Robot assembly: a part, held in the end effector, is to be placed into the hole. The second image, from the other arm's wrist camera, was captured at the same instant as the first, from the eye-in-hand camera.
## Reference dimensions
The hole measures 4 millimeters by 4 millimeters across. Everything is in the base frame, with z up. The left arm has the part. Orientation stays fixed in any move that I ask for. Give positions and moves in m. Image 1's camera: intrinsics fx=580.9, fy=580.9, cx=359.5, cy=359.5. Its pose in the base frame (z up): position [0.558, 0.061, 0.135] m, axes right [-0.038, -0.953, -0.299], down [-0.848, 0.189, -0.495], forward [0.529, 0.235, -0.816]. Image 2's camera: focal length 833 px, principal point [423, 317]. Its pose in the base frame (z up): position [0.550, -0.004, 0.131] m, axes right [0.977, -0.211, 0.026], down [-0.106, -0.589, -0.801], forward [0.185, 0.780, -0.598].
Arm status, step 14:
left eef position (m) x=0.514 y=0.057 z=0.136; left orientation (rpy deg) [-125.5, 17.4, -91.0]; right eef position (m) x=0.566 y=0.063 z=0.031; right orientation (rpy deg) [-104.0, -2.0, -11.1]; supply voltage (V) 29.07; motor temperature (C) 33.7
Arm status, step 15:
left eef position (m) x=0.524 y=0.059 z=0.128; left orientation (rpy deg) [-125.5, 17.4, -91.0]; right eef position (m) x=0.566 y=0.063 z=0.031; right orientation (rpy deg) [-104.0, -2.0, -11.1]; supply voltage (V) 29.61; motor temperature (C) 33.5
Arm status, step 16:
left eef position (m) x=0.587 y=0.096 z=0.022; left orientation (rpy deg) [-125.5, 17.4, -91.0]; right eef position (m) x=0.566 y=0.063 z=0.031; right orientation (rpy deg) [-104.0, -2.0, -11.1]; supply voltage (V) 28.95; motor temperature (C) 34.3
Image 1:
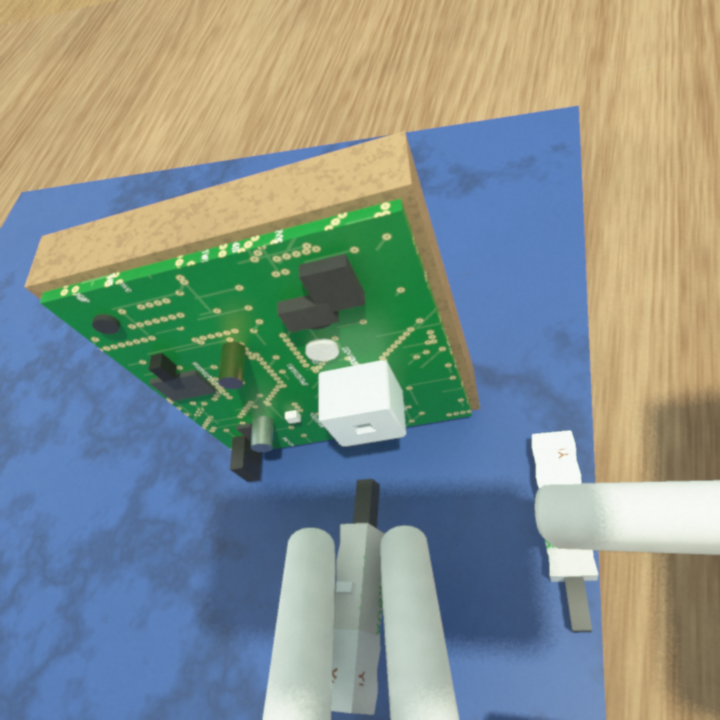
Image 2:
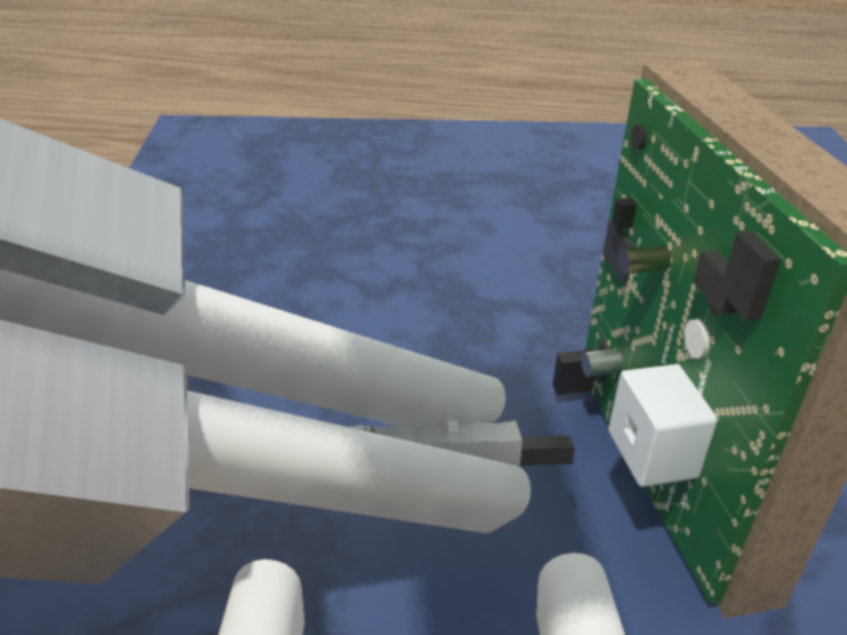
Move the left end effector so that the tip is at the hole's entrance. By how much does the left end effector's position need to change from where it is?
x=0.010 y=-0.001 z=0.004
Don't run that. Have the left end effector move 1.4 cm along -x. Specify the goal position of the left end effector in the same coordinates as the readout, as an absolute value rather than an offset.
x=0.573 y=0.096 z=0.022
